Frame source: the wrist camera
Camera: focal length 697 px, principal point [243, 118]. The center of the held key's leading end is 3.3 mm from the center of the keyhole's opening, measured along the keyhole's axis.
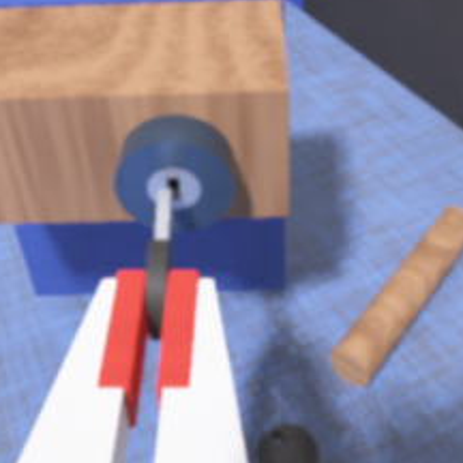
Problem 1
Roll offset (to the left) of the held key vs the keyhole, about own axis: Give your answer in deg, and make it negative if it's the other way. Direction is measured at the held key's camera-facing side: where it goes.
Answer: -2.1
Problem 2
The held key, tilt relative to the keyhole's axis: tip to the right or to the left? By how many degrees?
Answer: left, 3.0 deg
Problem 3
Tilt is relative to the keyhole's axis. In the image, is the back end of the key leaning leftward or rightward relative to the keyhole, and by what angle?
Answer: Rightward, 3.0°
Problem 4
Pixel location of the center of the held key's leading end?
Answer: [165, 192]
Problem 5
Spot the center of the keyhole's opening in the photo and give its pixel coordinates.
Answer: [174, 189]
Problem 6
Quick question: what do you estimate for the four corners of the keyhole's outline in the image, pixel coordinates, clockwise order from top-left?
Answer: [166, 178], [179, 177], [181, 199], [169, 199]
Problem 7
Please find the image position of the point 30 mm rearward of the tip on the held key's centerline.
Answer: [159, 296]
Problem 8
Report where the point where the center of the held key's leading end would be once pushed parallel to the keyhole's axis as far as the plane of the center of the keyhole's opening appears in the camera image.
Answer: [166, 182]
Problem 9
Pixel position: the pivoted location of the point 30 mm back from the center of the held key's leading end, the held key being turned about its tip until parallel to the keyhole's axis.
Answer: [151, 297]
